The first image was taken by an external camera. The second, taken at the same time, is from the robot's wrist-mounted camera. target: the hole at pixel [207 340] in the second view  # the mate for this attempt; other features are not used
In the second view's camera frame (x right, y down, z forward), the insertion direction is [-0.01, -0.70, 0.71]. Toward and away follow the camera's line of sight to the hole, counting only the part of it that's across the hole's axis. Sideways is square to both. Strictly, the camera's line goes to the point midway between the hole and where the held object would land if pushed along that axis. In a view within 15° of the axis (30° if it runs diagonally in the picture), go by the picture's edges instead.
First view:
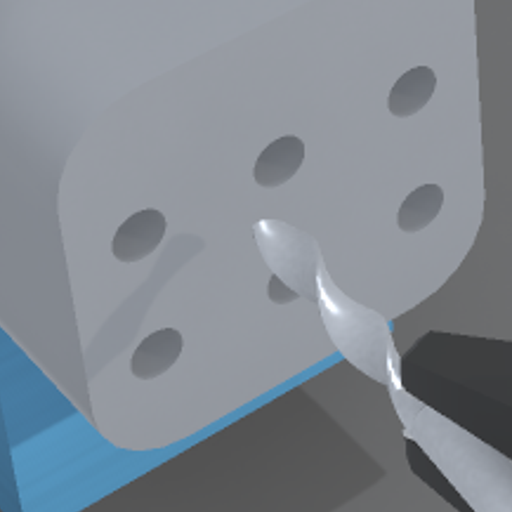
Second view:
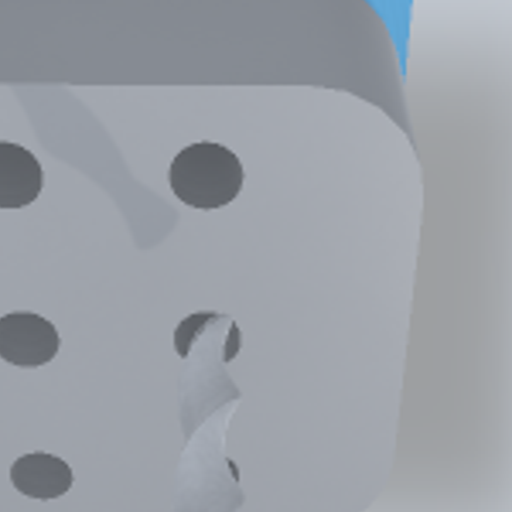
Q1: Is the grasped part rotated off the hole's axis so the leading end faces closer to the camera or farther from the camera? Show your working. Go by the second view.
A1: Leading end at (210, 335)
20 mm back along its center line: (209, 470)
If it were straight, that would be at (209, 488)
The difference has a component of 17.0 px closer to the camera
At about 9.69 px/mm, that's 17.0 / 9.69 = 1.8 mm
Its back end leans asin(1.8 / 20) = 5° that way, so its leading end points farther from the camera
=> Farther
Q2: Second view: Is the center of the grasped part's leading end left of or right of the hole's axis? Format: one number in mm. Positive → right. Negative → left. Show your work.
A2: Leading end at (210, 335), hole at (207, 340)
Gap along the axis ≈ 8.4 mm
Pushed straight in, it lands at (210, 281)
Its miss has a component of 2.6 px right
Scale that way ≈ 10.67 px/mm
Offset = 2.6 / 10.67 = 0.2 mm
=> 0.2
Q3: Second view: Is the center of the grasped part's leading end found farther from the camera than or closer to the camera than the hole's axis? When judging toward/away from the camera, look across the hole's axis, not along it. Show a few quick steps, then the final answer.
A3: The second view: leading end at (210, 335), hole at (207, 340)
The first view: leading end at (272, 229), hole at (279, 161)
Let g be the gap along the axis, d the offset away from the second view's camera, and s the offset to the right in the second view
s ≈ 0.2 mm
In the second view it looks -0.4 mm out along the axis: 0.59 g + 0.81 d = -0.4
In the first view it looks 5.6 mm across the axis (down is positive): -0.87 d - 0.49 s = 5.6
Solving: g = 8.3 mm, d = -6.5 mm
=> Closer
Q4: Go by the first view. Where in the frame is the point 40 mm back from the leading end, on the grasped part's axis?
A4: (479, 471)
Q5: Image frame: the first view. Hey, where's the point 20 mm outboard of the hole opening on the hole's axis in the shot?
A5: (390, 263)
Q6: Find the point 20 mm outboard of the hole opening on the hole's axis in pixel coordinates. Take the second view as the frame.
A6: (206, 479)
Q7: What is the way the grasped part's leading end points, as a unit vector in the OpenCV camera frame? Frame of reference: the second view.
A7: [-0.01, -0.63, 0.77]
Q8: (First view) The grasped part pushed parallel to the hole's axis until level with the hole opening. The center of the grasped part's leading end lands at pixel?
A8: (226, 187)
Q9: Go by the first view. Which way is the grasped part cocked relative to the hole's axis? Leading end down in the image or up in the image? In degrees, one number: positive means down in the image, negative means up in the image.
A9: -4
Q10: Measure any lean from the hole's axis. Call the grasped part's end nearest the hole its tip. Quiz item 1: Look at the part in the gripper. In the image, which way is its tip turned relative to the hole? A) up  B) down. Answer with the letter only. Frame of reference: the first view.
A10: A
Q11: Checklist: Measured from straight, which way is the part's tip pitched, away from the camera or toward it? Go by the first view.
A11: The tip is pitched 2° away from the camera.
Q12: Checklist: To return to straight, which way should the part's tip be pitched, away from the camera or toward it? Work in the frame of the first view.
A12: The tip should be pitched 2° toward the camera.
